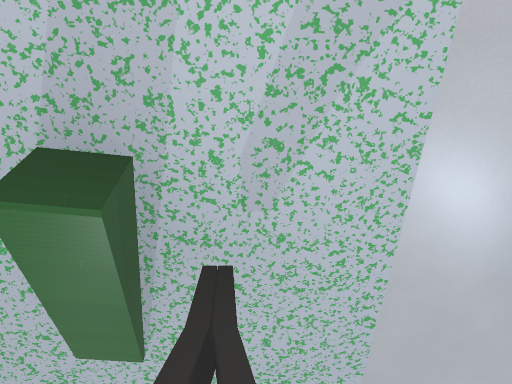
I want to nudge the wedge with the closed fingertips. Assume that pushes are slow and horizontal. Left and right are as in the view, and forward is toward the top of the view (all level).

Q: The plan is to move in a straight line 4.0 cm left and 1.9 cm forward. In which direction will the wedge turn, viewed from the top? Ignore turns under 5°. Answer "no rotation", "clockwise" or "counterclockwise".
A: counterclockwise
